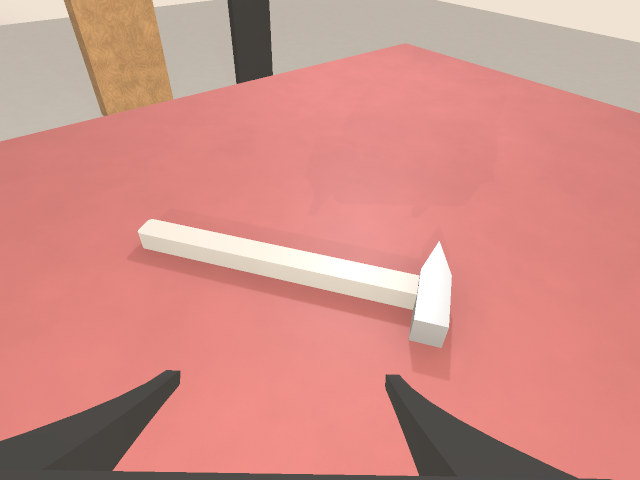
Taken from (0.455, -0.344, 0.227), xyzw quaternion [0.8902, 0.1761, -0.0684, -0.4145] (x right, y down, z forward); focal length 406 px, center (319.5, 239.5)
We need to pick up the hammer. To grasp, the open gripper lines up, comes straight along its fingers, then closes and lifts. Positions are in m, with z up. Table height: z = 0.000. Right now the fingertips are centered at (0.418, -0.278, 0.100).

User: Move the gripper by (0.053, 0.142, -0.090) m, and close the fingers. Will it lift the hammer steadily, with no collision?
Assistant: Yes.

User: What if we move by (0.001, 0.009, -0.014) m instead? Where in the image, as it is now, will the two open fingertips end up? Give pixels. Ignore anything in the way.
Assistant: (205, 378) and (389, 382)

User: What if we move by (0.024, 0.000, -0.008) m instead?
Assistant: (243, 413) and (450, 417)

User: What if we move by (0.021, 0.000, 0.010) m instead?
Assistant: (231, 382) and (455, 386)

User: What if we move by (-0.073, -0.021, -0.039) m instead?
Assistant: (19, 409) and (189, 412)
